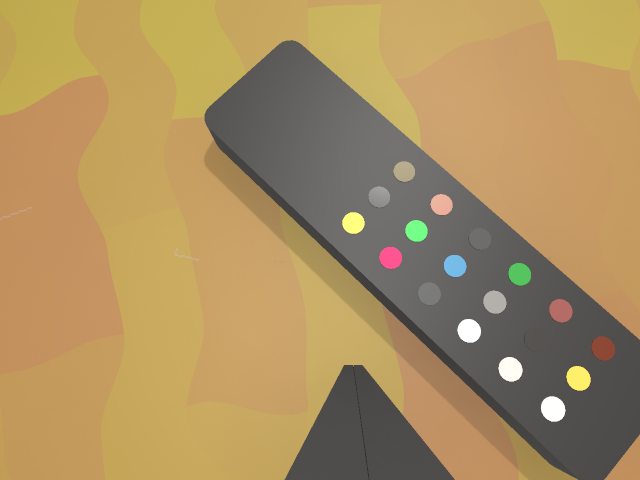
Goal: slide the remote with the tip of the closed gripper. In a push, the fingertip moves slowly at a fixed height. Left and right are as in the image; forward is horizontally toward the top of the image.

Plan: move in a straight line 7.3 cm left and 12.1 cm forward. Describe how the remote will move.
It slides along with almost no turn.
